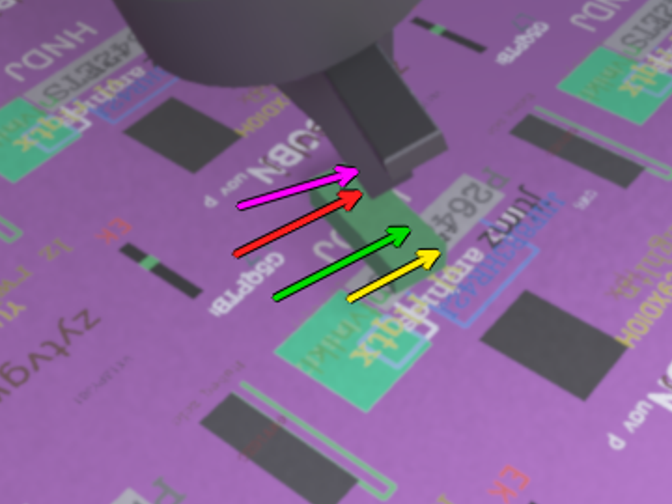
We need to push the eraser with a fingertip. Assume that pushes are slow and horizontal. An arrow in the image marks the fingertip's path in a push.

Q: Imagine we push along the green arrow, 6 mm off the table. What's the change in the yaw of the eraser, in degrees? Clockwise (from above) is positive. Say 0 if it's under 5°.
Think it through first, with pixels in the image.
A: The push goes from [276, 297] to [406, 230].
In the image, it goes mostly right.
The center of mass is at [375, 223].
The push's line passes below the center of mass.
Pushing right, below the center of mass, turns it counterclockwise.
Answer: -40
